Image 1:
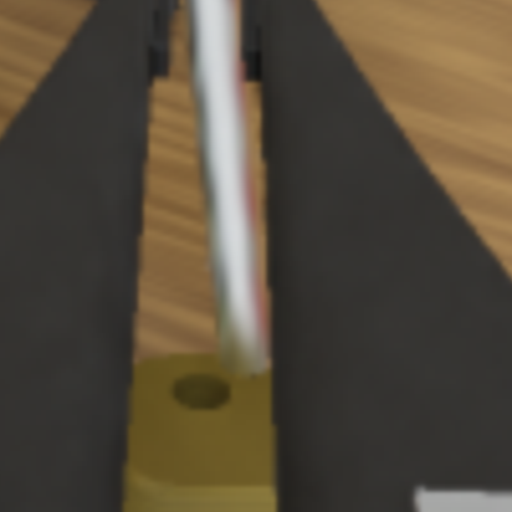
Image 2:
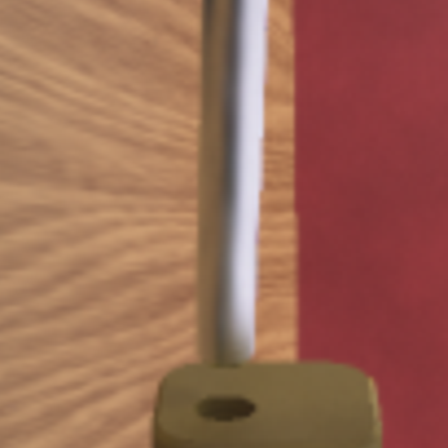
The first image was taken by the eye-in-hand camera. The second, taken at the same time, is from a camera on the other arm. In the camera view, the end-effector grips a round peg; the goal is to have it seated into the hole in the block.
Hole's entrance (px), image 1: (201, 391)
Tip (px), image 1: (247, 362)
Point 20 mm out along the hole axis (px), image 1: (203, 251)
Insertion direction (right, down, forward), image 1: [0.02, 0.93, 0.37]
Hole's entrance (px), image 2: (224, 408)
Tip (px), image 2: (223, 358)
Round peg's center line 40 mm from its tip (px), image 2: (234, 14)
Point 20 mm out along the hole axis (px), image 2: (225, 239)
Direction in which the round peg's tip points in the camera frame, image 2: [0.00, 0.85, 0.52]
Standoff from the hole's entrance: 4.0 mm
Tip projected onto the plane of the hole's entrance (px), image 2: (223, 389)
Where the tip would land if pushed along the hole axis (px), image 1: (246, 390)
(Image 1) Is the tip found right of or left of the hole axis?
Right
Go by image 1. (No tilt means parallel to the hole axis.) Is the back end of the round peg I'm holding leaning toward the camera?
Yes.
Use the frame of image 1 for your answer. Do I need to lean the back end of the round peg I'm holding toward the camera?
No.
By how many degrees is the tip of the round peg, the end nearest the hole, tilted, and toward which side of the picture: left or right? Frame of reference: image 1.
6° to the right
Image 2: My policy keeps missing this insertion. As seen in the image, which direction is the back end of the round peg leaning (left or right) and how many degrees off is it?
Right, 2 degrees
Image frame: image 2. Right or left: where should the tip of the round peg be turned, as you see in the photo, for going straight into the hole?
right
